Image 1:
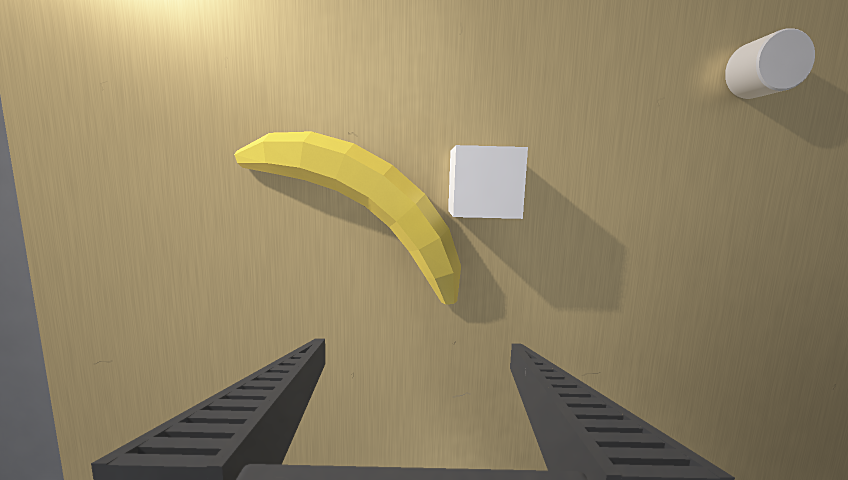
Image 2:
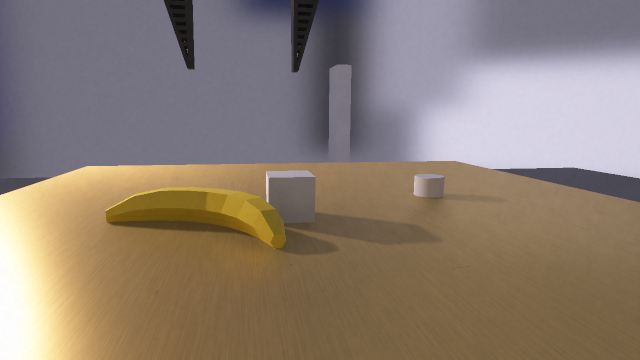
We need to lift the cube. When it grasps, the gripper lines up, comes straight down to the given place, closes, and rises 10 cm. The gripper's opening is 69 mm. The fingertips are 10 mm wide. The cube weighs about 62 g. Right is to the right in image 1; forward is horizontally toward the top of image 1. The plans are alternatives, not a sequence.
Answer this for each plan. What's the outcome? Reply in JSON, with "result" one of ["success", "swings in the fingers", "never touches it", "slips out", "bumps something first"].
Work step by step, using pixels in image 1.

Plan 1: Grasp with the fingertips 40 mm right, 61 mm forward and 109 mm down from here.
Open fingertips: (428, 182) and (534, 185)
Their height above the table: 16 mm
Way in: clear.
The fingers overlap it by 25 mm from their tips.
Width at the pads: 40 mm
Once gripped, the pads press on it head-on.
Weight: about 62 g
Center of mass: (483, 182), 1 mm horizontally from the middle of where it's gripped
The pads can hold that.
Answer: {"result": "success"}

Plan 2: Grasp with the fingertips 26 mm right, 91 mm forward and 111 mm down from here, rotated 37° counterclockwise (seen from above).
Open fingertips: (417, 168) and (506, 103)
Their height above the table: 14 mm
Way in: clear.
The fingers overlap it by 27 mm from their tips.
They meet a corner or a slope.
That's too steep for friction to hold.
Answer: {"result": "slips out"}

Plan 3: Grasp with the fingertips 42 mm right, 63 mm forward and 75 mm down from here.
Open fingertips: (434, 179) and (559, 182)
Their height above the table: 50 mm
Way in: clear.
Between the pads: nothing. They close 9 mm short of it.
Answer: {"result": "never touches it"}

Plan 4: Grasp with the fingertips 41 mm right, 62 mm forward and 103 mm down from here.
Open fingertips: (430, 181) and (540, 184)
Their height above the table: 22 mm
Way in: clear.
The fingers overlap it by 19 mm from their tips.
Width at the pads: 40 mm
Once gripped, the pads press on it head-on.
Weight: about 62 g
Center of mass: (483, 182), 1 mm horizontally from the middle of where it's gripped
The pads can hold that.
Answer: {"result": "success"}

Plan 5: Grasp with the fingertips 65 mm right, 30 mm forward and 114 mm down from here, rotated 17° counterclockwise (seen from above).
Open fingertips: (467, 243) and (567, 216)
Their height above the table: 12 mm
Way in: clear.
Between the pads: nothing. They close 7 mm to the side of it.
Answer: {"result": "never touches it"}

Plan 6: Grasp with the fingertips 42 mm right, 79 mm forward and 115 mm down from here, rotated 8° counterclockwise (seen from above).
Open fingertips: (432, 161) and (537, 150)
Their height above the table: 10 mm
Way in: clear.
The fingers overlap it by 31 mm from their tips.
Width at the pads: 42 mm
Once gripped, the pads press on it about 5° from head-on.
Weight: about 62 g
Center of mass: (483, 182), 18 mm horizontally from the middle of where it's gripped
The pads can hold that.
Answer: {"result": "success"}
